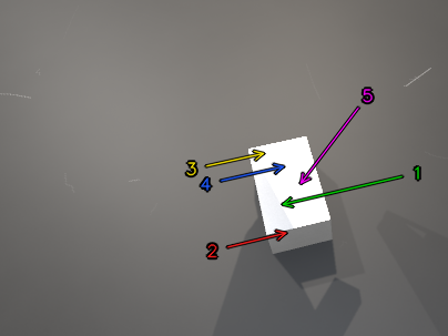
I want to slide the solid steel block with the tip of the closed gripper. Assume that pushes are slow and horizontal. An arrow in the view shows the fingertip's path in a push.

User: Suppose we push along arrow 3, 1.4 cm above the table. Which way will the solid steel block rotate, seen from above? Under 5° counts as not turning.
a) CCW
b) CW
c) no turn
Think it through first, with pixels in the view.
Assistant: The push goes from (206, 166) to (263, 153).
In the view, it goes mostly right.
The center of mass is at (289, 193). Projected to the push's height, it's at (288, 188).
The push's line passes above the center of mass.
Pushing right, above the center of mass, turns it clockwise.
Answer: b
